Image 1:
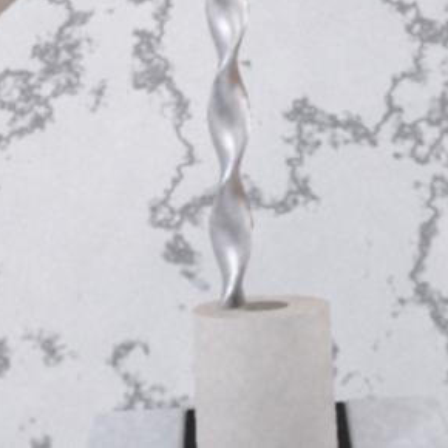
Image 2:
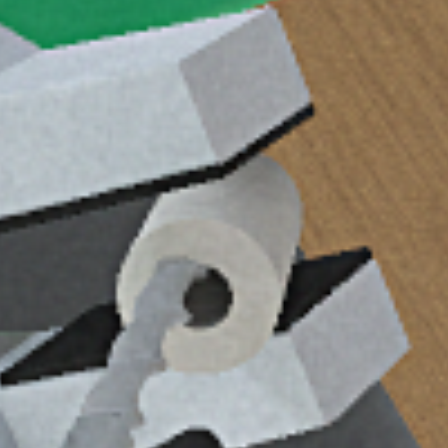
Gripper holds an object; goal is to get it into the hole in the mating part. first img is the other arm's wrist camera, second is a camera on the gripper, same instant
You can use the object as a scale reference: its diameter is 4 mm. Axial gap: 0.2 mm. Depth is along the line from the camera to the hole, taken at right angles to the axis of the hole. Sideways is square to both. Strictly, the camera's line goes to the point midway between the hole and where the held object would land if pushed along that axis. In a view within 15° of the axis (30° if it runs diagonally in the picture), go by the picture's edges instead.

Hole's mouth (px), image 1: [260, 305]
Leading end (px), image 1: [232, 305]
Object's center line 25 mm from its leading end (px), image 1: [227, 23]
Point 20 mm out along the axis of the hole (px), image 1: [250, 80]
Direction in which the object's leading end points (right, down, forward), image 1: [0.02, 0.99, -0.11]
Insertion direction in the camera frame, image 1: [0.05, 0.99, -0.15]
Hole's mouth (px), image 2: [198, 297]
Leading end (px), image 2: [182, 269]
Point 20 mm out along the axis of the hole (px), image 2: [164, 383]
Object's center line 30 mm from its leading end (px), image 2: [112, 418]
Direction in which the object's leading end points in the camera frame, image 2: [0.01, -0.28, 0.96]
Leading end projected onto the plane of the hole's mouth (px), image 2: [182, 268]
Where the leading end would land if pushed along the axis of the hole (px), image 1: [232, 307]
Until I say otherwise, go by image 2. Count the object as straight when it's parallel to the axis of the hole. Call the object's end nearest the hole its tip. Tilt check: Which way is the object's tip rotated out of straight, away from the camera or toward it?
The tip is rotated 2° toward the camera.
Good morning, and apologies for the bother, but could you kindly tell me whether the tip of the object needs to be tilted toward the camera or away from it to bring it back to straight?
Away
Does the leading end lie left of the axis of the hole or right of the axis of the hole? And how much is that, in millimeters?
Left, 2 mm
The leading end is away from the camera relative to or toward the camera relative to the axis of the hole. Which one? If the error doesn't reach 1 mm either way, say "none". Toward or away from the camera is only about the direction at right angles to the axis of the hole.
Toward
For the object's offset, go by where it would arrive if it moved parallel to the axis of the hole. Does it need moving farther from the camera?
Yes.
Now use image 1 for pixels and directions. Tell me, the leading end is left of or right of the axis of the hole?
Left
